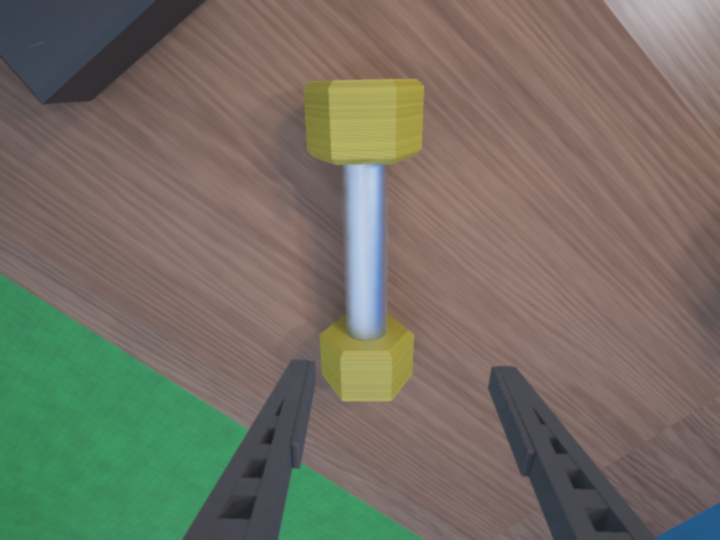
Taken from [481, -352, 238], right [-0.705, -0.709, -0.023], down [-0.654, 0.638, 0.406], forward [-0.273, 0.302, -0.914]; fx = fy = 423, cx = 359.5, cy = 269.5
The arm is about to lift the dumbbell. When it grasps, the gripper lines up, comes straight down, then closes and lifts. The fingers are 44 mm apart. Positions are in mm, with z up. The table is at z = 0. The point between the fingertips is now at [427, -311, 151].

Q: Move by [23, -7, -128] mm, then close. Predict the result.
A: It swings in the fingers, since they grip too far from its center of mass.

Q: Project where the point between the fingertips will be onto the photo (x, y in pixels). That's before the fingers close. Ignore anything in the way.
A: [365, 182]
